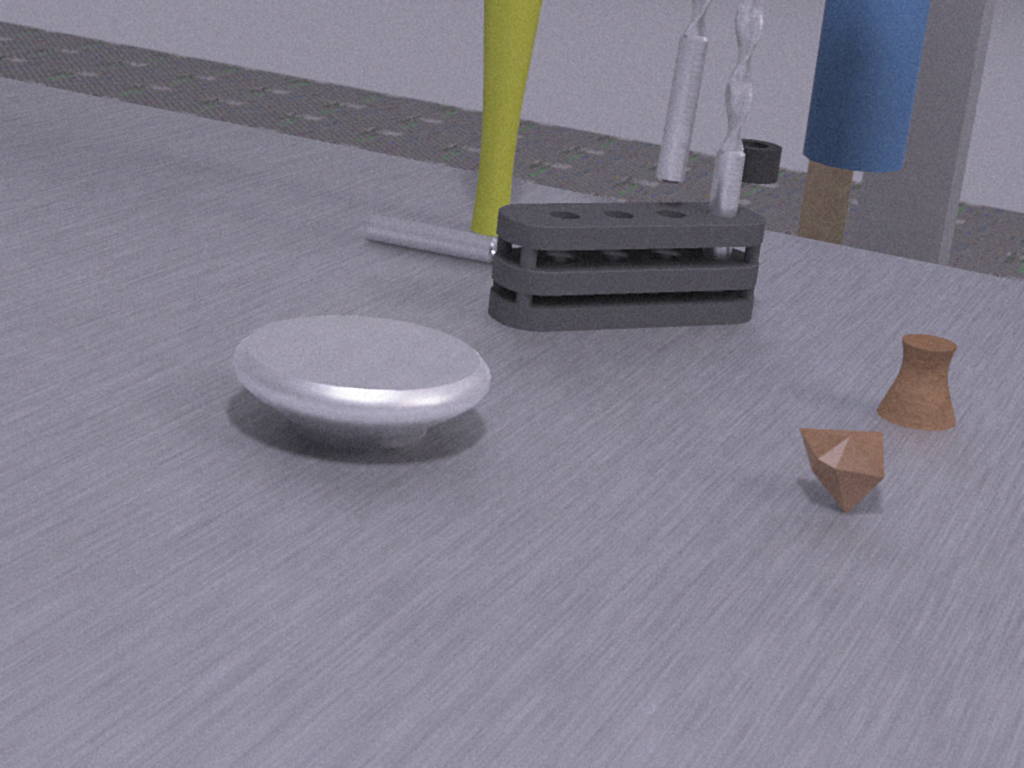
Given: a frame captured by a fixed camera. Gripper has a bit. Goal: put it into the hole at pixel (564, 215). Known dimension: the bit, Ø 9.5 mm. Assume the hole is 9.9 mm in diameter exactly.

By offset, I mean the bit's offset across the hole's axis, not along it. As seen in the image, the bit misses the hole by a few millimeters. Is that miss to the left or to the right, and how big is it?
To the right, 32.3 mm
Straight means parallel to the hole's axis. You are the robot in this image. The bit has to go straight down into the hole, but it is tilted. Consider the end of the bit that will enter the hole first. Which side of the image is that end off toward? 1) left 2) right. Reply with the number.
1
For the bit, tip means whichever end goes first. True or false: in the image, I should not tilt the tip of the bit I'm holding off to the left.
True
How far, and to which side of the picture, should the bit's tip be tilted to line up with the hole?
2° to the right
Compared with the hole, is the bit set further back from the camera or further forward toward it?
Further back
